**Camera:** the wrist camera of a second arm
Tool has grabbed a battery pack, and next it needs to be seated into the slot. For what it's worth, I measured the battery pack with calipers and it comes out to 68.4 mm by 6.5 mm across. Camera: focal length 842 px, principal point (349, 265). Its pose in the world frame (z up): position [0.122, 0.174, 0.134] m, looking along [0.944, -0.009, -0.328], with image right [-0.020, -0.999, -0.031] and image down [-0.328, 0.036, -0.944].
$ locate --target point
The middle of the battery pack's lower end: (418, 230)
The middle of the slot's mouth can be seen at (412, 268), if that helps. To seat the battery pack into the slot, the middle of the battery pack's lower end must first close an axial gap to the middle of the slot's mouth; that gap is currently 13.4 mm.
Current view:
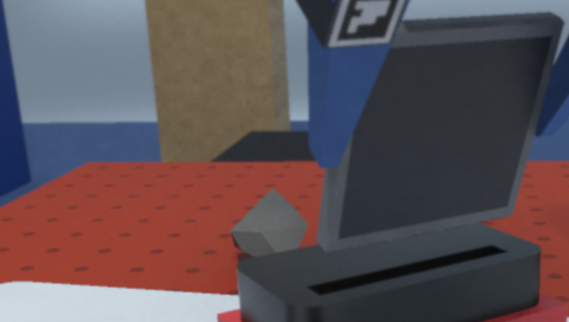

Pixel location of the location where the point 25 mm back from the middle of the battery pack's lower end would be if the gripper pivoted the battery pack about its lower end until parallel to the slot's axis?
(418, 150)

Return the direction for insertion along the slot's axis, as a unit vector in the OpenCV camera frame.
[0.03, 0.94, 0.33]

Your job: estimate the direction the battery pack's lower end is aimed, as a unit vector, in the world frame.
[0.25, 0.15, -0.96]

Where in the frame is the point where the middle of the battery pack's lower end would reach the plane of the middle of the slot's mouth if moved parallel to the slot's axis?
(419, 272)

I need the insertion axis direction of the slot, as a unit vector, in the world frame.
[0.00, 0.00, -1.00]

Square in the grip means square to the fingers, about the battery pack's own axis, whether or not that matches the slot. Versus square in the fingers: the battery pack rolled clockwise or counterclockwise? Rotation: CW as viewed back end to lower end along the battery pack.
Counterclockwise

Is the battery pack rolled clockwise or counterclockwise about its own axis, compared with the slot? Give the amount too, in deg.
0 degrees

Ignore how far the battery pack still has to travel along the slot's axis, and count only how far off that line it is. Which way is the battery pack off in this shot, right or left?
It's off to the right.

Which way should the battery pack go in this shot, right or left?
It should go left.

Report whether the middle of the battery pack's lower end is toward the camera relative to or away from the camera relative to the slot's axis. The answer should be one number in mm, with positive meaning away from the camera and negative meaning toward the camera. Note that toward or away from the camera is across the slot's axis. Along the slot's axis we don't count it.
-3.4

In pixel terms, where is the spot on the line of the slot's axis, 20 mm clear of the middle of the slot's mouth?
(411, 207)

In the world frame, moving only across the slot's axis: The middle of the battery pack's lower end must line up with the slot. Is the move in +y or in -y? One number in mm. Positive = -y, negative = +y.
-1.8

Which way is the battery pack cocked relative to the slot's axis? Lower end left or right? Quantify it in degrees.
Left, 10 degrees

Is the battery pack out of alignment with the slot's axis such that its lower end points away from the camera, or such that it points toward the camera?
Away

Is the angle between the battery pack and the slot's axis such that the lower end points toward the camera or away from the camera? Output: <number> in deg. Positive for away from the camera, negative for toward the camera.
14

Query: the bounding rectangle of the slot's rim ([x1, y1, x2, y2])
[305, 244, 509, 295]

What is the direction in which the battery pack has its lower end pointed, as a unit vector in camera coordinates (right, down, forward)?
[-0.12, 0.82, 0.55]

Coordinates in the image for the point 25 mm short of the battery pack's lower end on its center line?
(433, 157)

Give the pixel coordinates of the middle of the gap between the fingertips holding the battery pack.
(438, 143)

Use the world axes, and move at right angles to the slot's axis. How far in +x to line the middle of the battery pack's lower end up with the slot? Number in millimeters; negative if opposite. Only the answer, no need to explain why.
3.6

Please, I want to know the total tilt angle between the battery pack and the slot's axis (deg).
17 degrees
